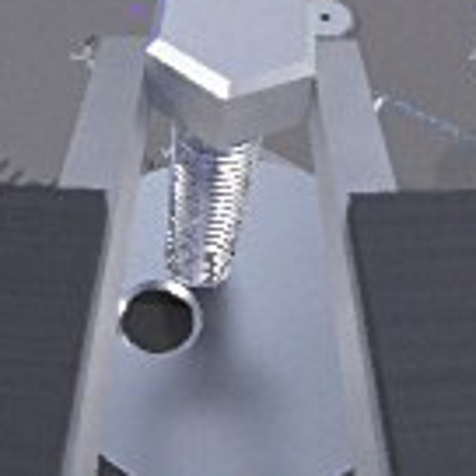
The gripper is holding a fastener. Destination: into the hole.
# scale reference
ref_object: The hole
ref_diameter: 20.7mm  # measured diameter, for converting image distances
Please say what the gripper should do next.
Swing the fastener's top 3.5° to the left, pivoting on its lower end. Shift the fastener 11.8 mm to the left and 14.3 mm nearer to the camera. Then guide it straight in.

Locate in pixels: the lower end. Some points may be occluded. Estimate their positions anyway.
[198, 258]

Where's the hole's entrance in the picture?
[157, 318]

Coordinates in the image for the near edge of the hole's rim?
[158, 351]

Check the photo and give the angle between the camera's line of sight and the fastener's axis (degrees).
28.1°

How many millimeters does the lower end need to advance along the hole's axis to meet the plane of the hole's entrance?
9.5 mm

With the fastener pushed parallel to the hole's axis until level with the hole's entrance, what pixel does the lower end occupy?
[197, 273]

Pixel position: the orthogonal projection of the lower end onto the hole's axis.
[156, 304]
